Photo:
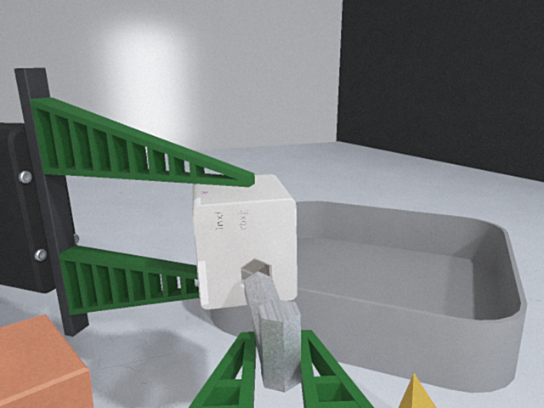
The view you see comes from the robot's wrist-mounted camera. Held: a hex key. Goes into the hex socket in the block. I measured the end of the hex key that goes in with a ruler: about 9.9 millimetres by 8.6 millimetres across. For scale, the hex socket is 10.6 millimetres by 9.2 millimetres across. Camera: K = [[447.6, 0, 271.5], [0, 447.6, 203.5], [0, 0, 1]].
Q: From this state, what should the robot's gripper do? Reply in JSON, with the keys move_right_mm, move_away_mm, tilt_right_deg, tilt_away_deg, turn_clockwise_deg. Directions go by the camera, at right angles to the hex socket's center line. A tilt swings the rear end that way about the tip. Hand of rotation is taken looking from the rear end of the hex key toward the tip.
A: {"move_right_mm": 0.2, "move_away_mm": 0.1, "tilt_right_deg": 0, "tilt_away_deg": 0, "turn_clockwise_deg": 0}
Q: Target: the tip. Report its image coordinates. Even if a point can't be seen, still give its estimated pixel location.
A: x=257, y=285
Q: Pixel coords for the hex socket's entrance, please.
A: x=255, y=275
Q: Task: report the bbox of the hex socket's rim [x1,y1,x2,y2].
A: [241, 261, 270, 289]
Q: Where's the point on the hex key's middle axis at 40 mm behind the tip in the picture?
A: x=282, y=368
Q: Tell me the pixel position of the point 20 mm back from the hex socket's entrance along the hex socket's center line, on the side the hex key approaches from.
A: x=265, y=307
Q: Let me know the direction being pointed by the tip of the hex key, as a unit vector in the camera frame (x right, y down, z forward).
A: [-0.17, -0.29, 0.94]
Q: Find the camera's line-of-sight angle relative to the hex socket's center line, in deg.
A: 27°
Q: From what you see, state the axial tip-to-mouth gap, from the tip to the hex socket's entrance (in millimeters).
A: 6.6 mm
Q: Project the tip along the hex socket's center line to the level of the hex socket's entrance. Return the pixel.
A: x=255, y=275
